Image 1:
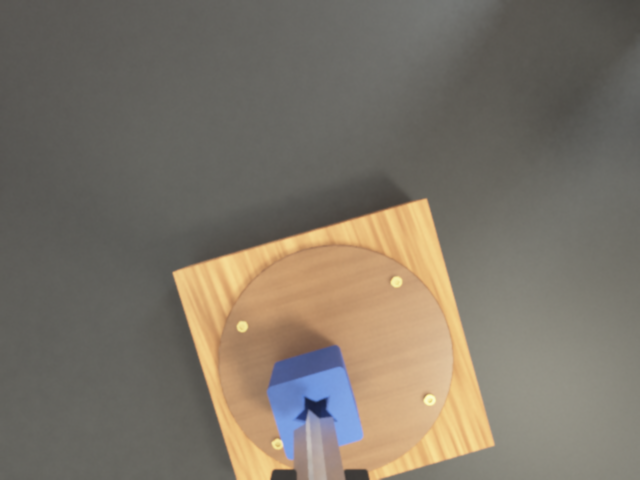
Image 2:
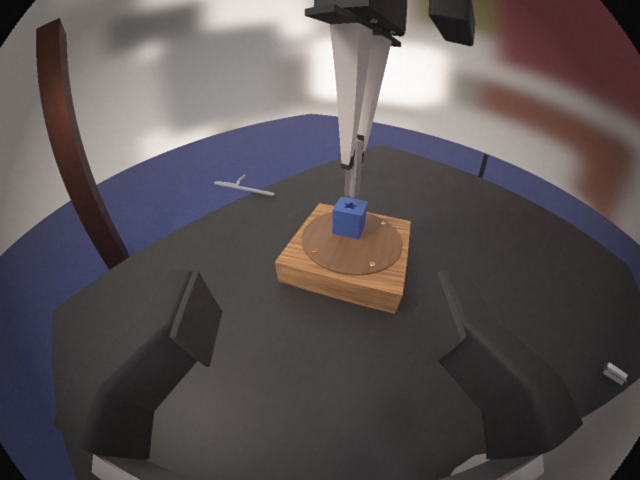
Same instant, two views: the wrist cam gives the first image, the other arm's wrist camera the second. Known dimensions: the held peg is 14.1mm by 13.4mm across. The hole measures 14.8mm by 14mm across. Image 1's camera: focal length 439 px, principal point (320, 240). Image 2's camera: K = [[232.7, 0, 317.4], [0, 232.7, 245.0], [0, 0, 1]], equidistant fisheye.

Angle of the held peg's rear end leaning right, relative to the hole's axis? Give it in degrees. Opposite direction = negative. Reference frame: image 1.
2
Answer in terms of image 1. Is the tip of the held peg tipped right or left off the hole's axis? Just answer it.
Left
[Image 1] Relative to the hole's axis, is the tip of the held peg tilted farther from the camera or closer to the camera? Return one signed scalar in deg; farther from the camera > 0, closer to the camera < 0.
1
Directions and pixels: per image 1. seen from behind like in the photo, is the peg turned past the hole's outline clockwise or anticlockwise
clockwise
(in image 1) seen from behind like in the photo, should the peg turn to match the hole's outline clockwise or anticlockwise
anticlockwise
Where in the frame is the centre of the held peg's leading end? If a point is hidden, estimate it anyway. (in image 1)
(315, 429)
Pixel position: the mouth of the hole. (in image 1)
(315, 413)
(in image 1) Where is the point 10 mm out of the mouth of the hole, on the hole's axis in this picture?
(315, 426)
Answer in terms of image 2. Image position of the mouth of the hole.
(350, 205)
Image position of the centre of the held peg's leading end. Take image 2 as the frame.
(351, 194)
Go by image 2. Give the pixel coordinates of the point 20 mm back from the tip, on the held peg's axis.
(352, 175)
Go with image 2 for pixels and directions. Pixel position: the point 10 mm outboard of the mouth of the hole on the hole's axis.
(351, 196)
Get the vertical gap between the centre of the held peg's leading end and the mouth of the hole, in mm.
11.7
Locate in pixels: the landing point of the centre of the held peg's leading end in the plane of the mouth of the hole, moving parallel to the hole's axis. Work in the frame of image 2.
(350, 205)
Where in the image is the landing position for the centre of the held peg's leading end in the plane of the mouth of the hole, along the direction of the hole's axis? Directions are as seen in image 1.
(315, 413)
